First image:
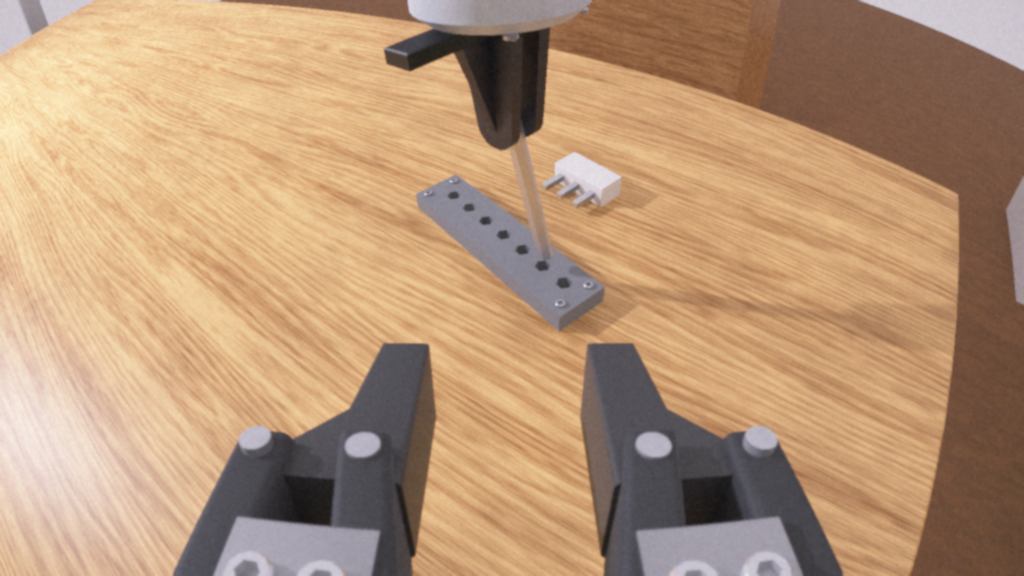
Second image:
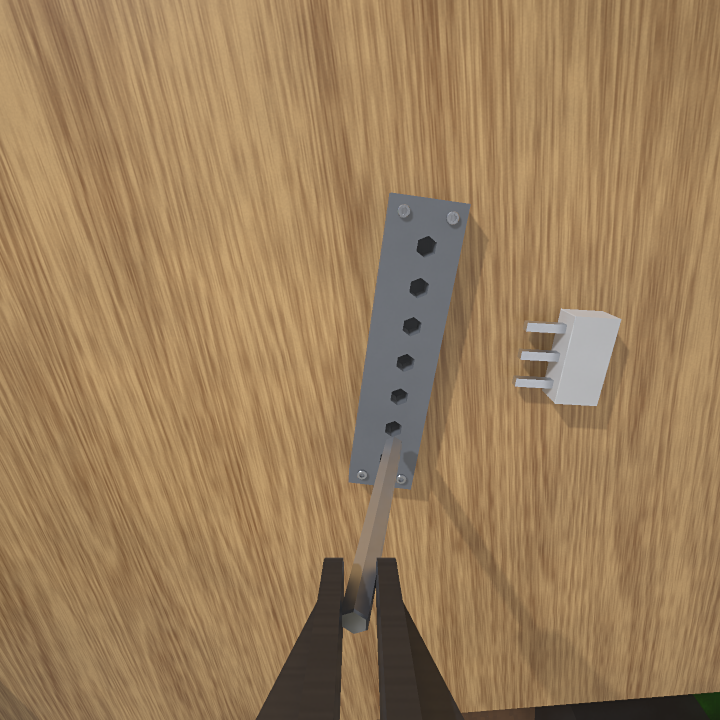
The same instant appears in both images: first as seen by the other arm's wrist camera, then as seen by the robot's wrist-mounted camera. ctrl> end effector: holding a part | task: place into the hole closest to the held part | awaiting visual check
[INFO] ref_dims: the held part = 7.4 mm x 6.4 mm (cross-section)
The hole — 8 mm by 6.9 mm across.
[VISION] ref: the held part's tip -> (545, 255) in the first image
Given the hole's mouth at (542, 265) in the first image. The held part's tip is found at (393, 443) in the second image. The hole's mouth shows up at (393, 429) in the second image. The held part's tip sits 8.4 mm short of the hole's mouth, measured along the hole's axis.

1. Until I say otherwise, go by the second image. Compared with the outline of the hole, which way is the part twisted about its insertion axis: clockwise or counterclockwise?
It's twisted counterclockwise.
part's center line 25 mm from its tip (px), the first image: (536, 219)
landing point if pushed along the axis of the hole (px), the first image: (545, 268)
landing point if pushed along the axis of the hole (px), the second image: (392, 433)
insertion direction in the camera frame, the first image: [0.05, 0.68, 0.73]
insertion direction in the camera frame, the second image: [0.01, -0.34, 0.94]
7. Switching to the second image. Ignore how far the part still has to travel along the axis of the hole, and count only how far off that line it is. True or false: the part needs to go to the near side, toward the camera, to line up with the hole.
True
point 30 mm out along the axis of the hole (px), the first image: (542, 217)
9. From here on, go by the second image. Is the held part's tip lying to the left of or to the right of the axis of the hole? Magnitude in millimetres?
0.6 mm left
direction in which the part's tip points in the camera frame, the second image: [0.19, -0.29, 0.94]
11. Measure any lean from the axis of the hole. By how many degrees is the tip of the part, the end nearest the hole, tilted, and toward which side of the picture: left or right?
9.8° to the right
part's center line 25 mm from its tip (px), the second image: (386, 477)
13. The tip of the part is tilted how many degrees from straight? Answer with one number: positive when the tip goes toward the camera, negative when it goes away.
-4.4°
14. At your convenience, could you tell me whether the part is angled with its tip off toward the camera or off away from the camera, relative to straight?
Away
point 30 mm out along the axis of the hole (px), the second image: (399, 470)
